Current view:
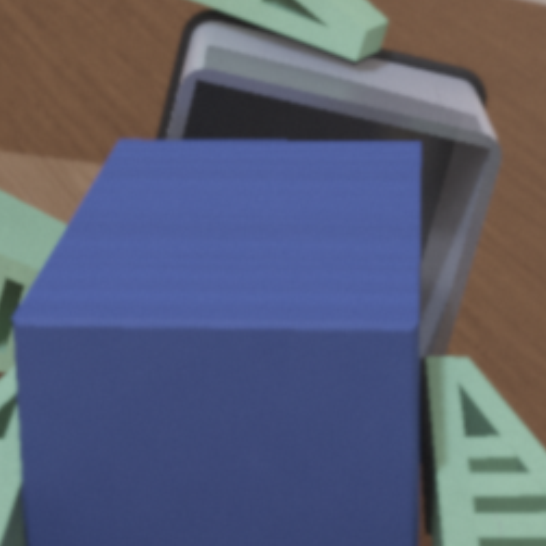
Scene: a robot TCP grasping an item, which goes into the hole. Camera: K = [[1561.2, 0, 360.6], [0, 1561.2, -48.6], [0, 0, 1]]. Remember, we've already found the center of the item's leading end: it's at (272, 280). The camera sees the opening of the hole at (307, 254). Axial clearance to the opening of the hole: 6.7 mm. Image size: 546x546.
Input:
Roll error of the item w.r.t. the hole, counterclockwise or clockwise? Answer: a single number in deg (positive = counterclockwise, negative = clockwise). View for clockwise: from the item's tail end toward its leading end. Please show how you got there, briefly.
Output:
Across its leading end, its midline runs from (130, 278) to (415, 282)
Matched to the hole, that would run from (133, 244) to (411, 316)
So it's rolled about 15° counterclockwise
Answer: 15

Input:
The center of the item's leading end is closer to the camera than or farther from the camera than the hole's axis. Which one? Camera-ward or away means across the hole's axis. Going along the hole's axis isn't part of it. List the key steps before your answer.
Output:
Leading end at (272, 280), hole at (307, 254)
Gap along the axis ≈ 6.7 mm
Pushed straight in, it lands at (272, 259)
Its miss has a component of 4.8 px farther from the camera
Scale that way ≈ 7.35 px/mm
Offset = 4.8 / 7.35 = 0.7 mm
Answer: Farther

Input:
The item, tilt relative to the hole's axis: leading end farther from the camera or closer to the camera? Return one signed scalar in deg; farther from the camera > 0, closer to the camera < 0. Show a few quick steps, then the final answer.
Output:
If it were straight, the item would be seen about 23° from end-on
It's seen about 24° from end-on
Its tail end leans 24 - 23 = 1° farther from the camera, so its leading end points closer to the camera
Answer: -1
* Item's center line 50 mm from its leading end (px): (220, 499)
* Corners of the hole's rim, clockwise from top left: (196, 79), (491, 148), (413, 420), (127, 358)
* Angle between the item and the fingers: 10°
